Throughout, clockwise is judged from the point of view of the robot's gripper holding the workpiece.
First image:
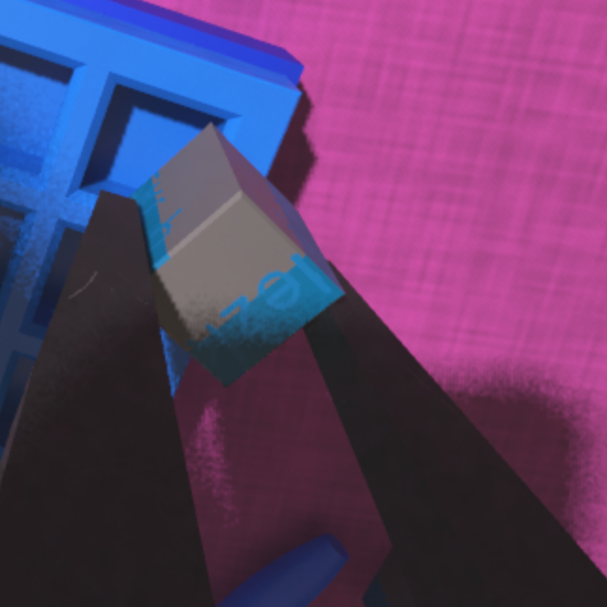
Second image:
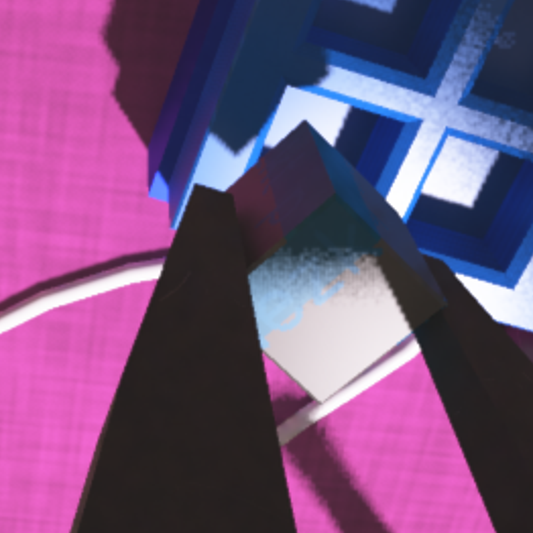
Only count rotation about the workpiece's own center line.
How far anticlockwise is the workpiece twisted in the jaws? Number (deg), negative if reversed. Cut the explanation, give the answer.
-27
